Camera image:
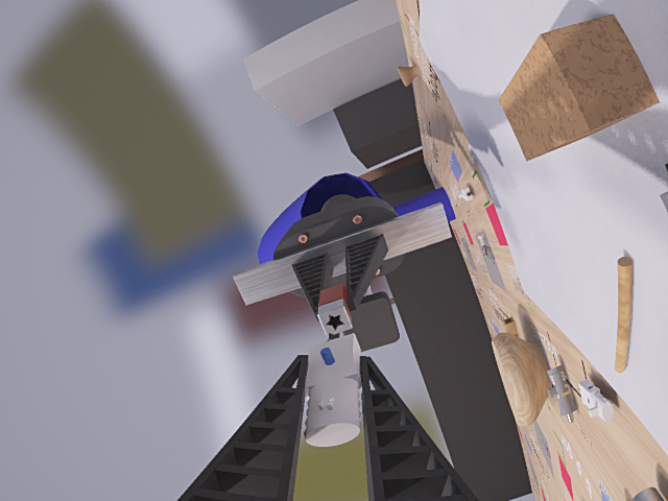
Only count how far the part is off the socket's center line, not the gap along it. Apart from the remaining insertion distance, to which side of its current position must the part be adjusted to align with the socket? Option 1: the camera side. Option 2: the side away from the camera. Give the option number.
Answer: 2

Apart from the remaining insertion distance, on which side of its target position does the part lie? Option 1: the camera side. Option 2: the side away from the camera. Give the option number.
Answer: 1
